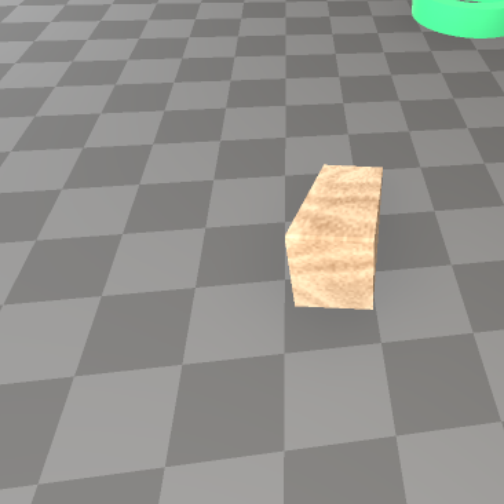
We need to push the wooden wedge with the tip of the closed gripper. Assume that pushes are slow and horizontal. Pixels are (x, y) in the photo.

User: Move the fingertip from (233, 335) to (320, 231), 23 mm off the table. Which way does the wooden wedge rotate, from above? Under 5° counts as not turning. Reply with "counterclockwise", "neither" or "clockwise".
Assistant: neither
